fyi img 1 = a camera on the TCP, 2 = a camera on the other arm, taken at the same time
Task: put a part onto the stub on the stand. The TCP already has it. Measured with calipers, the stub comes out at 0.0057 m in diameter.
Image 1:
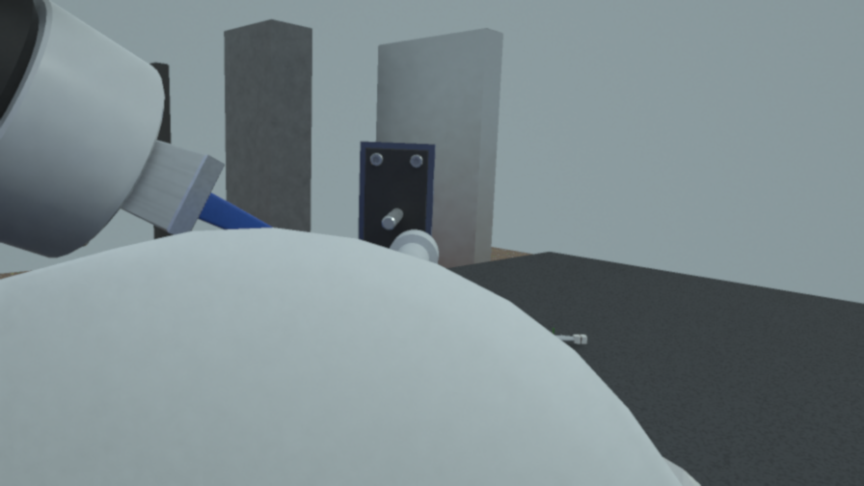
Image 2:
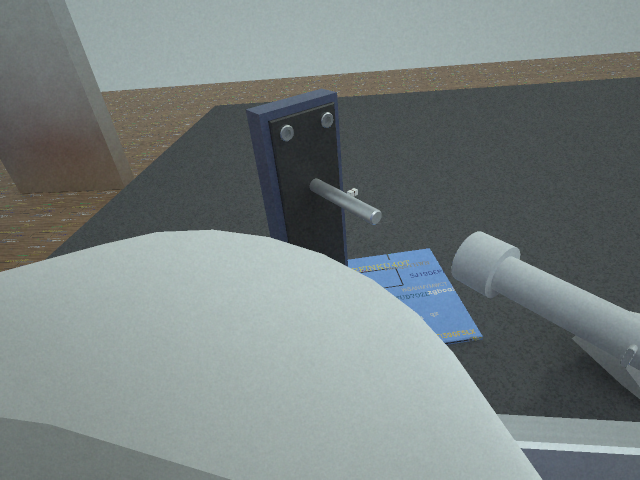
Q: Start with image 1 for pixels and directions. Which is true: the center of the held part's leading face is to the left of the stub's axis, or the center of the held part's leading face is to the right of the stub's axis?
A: Right
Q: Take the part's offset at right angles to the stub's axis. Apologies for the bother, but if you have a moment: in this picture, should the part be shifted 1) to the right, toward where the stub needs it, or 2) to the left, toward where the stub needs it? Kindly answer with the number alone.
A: 2
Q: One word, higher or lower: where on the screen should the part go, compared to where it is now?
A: higher
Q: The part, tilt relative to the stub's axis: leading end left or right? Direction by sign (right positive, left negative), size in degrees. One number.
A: 0
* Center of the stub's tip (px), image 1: x=388, y=223
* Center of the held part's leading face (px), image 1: x=414, y=253
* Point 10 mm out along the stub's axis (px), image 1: x=385, y=226
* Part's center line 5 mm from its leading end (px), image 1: x=413, y=256
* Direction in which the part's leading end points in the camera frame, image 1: [0.03, -0.15, 0.99]
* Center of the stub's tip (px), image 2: x=376, y=218
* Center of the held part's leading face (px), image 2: x=468, y=255
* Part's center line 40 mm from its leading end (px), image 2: x=601, y=323
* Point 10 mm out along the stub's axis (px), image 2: x=397, y=229
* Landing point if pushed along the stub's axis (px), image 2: x=402, y=221
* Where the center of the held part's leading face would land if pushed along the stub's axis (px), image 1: x=419, y=241
